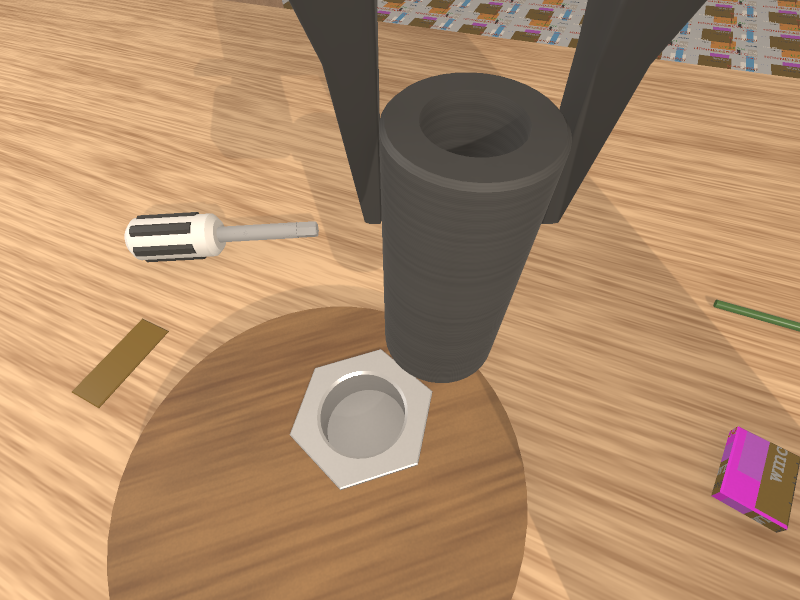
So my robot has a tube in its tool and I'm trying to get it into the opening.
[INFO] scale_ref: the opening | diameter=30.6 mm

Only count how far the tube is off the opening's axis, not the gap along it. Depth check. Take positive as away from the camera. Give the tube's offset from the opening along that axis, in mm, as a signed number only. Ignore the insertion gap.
+2
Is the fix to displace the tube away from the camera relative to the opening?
No
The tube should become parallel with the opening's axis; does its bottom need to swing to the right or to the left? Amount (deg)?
right, 3°
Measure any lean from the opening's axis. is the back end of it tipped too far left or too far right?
right
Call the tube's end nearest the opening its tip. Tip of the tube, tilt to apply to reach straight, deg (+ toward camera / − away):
3°
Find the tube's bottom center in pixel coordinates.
(438,333)
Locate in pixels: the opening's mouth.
(362,412)
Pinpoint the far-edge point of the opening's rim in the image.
(359,373)
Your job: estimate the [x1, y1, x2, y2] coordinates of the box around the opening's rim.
[320, 373, 404, 455]
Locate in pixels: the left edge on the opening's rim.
(319,417)
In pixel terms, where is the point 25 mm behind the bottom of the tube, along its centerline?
(447,281)
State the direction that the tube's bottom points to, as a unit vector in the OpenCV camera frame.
[0.00, 0.57, 0.82]
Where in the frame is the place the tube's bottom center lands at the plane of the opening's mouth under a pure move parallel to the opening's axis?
(435,395)
